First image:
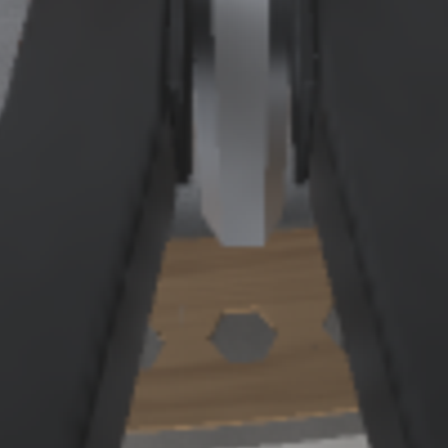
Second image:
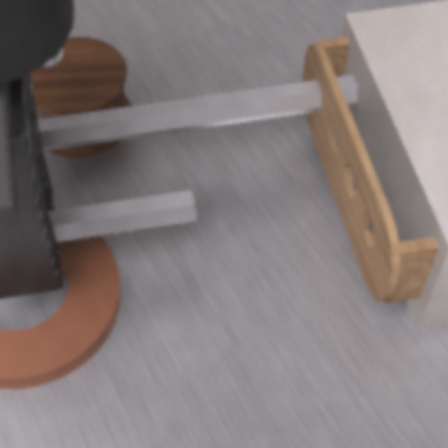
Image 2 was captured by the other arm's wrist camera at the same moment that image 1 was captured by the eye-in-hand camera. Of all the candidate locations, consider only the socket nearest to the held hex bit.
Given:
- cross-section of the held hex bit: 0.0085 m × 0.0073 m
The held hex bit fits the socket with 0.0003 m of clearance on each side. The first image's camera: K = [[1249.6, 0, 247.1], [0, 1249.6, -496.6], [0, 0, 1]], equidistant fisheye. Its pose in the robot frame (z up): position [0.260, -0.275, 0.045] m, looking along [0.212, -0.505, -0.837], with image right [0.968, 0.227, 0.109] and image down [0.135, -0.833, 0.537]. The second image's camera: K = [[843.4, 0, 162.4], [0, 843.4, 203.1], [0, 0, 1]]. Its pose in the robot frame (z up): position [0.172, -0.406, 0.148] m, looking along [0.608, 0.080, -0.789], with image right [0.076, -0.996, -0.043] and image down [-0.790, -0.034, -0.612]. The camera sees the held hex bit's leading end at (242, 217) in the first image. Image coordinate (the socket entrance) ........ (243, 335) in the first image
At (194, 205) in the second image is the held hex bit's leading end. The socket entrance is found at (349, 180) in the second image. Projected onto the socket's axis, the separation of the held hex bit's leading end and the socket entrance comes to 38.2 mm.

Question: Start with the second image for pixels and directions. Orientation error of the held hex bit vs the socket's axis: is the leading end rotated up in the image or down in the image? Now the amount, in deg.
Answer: 0°

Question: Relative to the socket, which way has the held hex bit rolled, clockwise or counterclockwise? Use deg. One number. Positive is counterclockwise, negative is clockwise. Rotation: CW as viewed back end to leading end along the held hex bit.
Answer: -6
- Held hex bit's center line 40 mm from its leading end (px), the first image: (241, 16)
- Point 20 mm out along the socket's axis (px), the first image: (243, 282)
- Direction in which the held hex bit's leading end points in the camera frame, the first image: [0.00, 0.84, 0.54]
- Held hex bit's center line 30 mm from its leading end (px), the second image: (69, 224)
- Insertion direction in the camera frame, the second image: [0.99, -0.15, 0.06]
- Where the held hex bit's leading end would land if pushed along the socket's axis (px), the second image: (349, 182)
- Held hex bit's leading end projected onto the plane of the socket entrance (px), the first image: (243, 331)
